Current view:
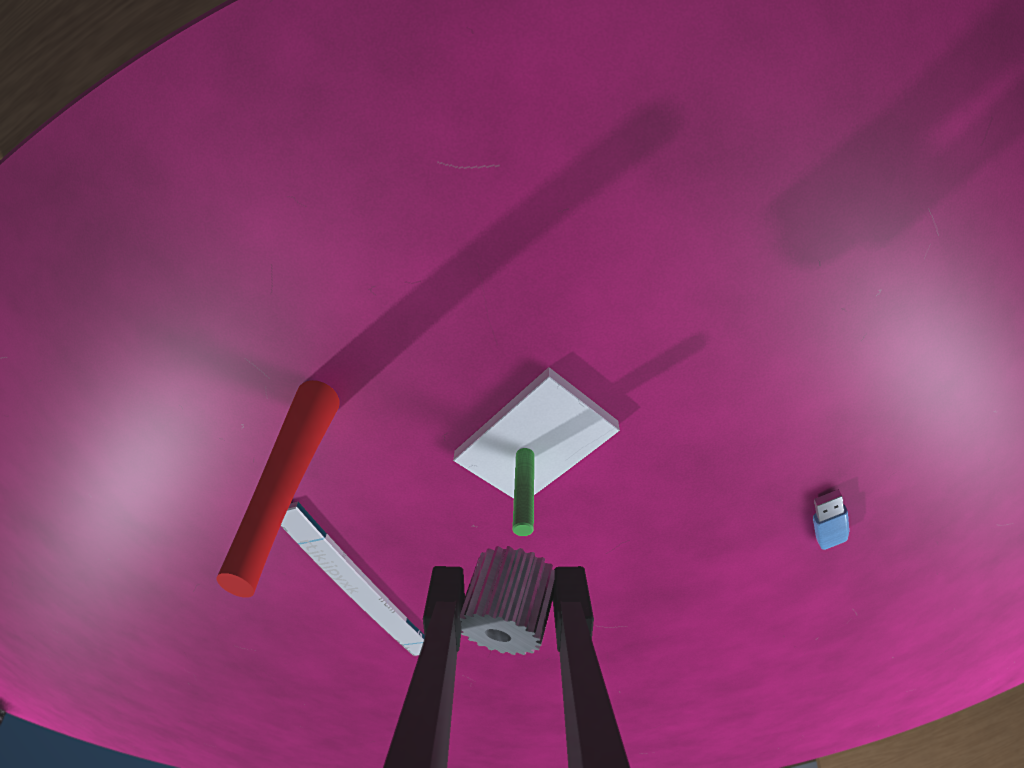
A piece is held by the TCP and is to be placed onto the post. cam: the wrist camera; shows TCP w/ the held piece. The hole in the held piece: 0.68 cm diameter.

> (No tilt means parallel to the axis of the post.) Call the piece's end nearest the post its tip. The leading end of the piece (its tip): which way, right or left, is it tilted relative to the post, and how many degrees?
Right, 12°
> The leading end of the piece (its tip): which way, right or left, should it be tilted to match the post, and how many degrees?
Left, 12°
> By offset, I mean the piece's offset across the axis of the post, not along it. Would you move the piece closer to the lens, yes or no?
No
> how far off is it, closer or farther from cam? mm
closer, 12 mm
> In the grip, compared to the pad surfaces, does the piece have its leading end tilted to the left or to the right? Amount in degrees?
right, 14 degrees
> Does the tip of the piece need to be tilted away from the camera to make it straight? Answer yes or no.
yes
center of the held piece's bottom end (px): [517, 569]
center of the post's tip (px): [523, 530]
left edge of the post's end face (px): [513, 530]
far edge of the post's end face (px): [522, 536]
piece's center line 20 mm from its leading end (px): [498, 635]
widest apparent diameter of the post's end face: 18 px
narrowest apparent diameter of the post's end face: 11 px
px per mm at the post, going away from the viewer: 2.1
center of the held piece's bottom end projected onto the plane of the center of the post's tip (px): [520, 505]
